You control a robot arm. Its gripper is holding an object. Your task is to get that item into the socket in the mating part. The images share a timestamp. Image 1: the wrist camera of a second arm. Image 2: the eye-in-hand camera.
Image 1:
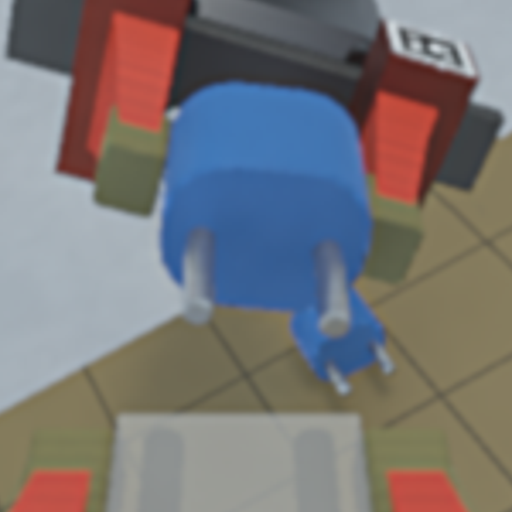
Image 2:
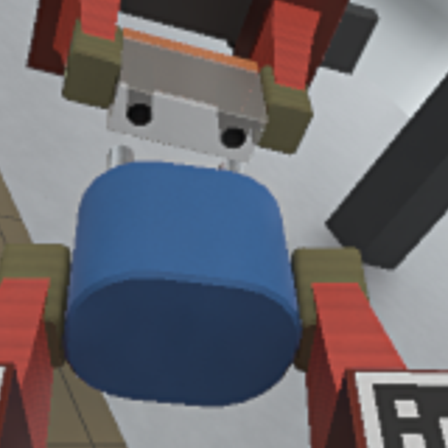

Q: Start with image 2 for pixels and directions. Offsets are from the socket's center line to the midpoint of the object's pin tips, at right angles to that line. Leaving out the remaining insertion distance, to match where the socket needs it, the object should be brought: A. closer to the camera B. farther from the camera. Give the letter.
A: B
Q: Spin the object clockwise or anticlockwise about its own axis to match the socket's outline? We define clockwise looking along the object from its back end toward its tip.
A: clockwise
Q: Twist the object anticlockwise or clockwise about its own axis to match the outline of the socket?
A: clockwise
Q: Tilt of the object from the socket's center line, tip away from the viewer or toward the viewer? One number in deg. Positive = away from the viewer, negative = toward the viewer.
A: 0.0
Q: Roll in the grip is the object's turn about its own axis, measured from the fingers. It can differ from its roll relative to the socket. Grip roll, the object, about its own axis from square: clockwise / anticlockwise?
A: clockwise
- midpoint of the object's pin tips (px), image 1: (266, 320)
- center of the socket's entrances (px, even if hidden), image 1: (238, 442)
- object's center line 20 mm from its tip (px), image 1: (264, 238)
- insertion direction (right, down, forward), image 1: [0.00, 0.73, -0.69]
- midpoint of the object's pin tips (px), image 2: (176, 161)
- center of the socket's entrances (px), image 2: (186, 126)
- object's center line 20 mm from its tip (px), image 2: (178, 235)
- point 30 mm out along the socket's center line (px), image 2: (191, 224)
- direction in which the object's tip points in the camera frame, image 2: [-0.01, -0.68, 0.73]
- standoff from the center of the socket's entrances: 19.3 mm
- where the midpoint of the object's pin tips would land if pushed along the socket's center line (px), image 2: (174, 102)
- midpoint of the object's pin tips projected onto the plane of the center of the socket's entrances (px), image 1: (269, 417)
